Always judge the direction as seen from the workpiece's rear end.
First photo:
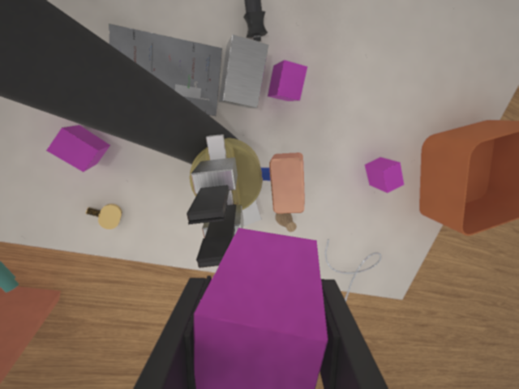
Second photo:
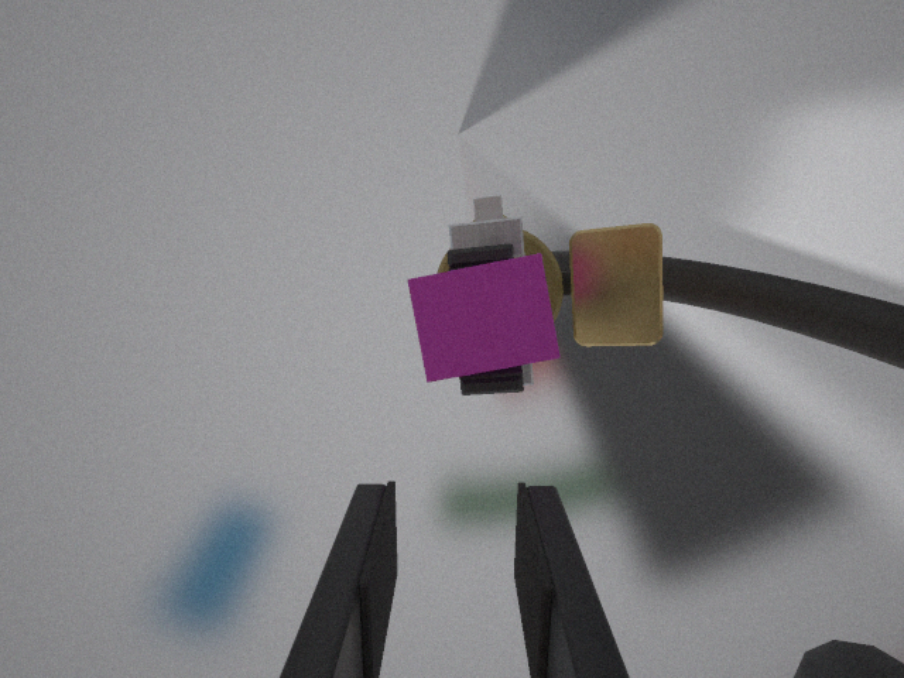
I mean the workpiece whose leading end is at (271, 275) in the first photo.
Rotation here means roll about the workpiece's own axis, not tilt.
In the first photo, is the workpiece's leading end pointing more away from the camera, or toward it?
away
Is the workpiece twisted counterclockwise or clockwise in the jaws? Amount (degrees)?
clockwise, 5.3°
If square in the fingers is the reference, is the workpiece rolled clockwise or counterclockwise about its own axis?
clockwise
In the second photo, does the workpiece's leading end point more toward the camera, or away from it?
toward
